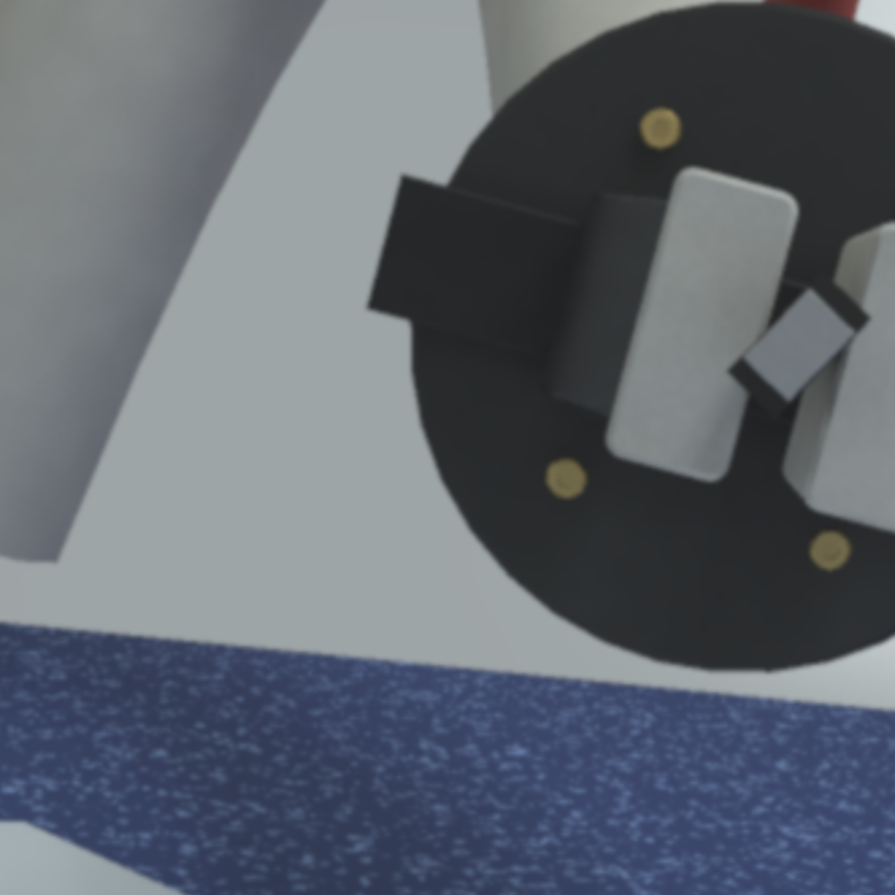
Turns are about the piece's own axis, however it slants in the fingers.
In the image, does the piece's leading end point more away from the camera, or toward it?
Toward
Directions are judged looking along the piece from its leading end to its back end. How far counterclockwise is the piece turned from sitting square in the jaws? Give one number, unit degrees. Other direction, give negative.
-29
